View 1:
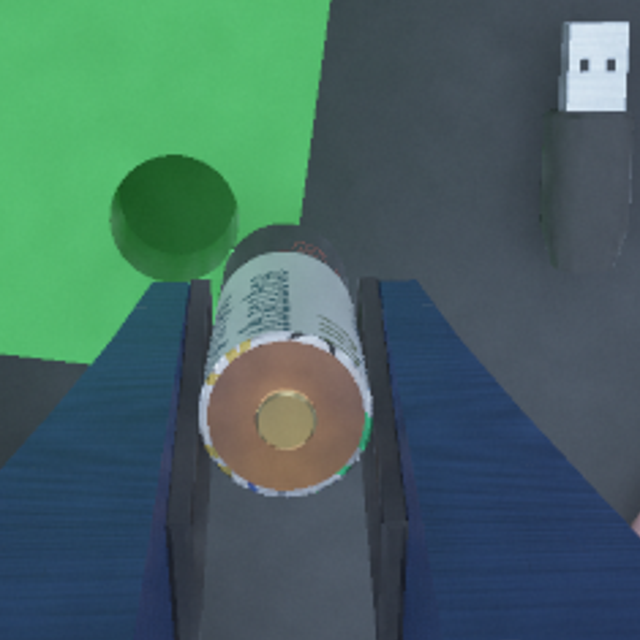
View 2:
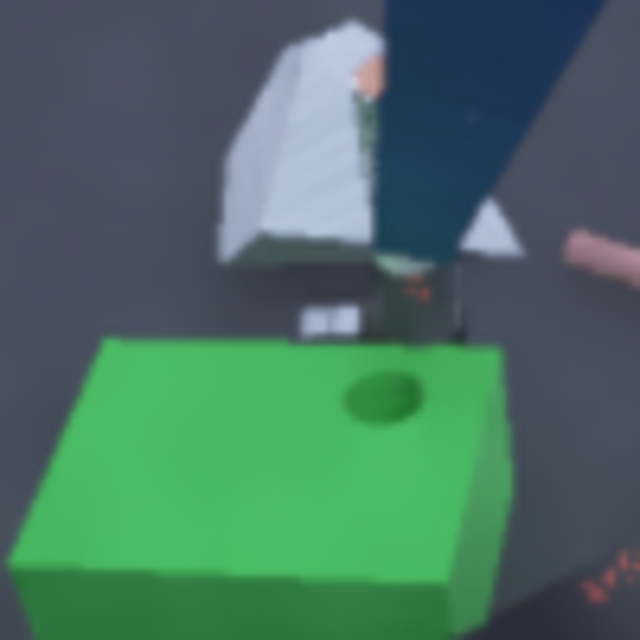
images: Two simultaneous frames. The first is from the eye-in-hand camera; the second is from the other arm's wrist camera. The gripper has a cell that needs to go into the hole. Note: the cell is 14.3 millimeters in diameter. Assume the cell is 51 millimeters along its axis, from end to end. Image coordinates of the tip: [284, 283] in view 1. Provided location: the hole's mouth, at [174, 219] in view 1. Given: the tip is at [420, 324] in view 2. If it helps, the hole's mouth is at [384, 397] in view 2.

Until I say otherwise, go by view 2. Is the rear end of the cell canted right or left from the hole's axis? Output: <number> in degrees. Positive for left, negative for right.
-1

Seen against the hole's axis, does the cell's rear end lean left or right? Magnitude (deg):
1 deg right

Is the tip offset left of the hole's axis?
no

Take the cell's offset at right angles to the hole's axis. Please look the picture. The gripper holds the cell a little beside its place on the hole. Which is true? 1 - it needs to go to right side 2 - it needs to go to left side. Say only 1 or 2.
2

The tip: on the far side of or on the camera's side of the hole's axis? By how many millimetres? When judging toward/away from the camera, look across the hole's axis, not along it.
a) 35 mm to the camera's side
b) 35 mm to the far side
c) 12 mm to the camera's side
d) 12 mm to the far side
d

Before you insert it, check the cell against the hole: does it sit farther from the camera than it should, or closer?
Farther

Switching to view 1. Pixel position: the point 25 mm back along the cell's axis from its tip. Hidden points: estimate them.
[285, 338]

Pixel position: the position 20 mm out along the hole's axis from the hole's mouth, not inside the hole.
[169, 248]

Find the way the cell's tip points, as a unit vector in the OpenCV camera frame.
[-0.02, -0.29, 0.96]

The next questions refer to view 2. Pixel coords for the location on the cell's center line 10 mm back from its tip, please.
[416, 279]

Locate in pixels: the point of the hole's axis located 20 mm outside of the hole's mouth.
[370, 304]

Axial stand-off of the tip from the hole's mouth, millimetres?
6 mm

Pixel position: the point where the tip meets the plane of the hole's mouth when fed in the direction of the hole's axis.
[424, 350]

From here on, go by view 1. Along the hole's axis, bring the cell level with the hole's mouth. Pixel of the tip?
[282, 274]
